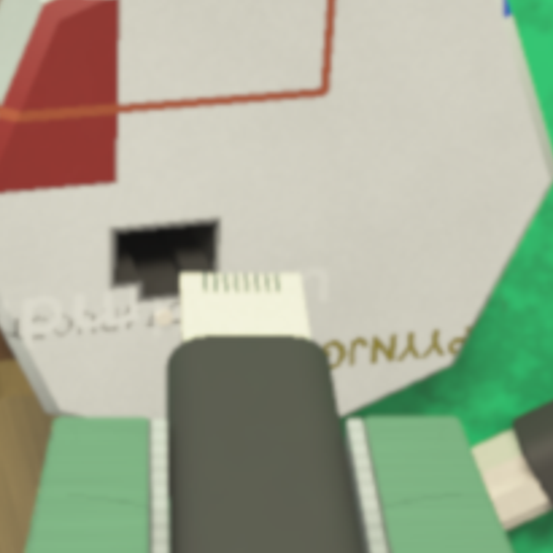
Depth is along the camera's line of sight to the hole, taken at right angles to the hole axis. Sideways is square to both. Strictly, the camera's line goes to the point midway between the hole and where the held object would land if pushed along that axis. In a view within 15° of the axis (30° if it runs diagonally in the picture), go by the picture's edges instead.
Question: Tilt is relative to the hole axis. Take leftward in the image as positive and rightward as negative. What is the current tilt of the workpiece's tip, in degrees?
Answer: -12°
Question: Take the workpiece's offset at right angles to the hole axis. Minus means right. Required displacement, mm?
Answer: 4.7 mm
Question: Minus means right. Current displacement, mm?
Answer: -4.7 mm
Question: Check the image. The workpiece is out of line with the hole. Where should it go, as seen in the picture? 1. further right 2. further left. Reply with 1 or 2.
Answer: 2
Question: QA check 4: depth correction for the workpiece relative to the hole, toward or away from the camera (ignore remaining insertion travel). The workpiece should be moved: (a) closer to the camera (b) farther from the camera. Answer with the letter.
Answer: b
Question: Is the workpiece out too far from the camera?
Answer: No
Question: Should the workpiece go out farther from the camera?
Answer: Yes
